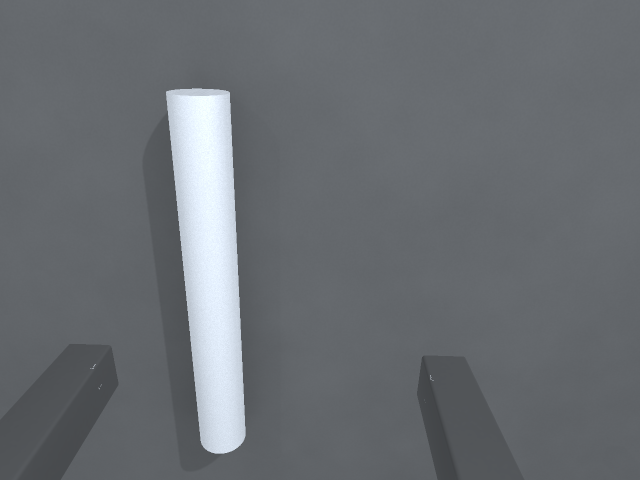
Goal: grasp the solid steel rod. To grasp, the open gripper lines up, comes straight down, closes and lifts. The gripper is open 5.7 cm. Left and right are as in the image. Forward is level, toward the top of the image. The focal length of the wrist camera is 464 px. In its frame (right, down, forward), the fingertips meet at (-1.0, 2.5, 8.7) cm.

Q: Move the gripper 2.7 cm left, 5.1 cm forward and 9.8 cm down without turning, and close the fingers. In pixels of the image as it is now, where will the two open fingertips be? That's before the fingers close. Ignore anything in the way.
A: (131, 54) and (299, 58)

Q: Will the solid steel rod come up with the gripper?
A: No

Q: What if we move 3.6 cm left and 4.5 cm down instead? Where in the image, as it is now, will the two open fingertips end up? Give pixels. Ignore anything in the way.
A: (55, 258) and (259, 264)

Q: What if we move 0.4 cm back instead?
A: (118, 385) and (417, 395)

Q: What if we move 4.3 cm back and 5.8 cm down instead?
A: (209, 356) and (378, 362)
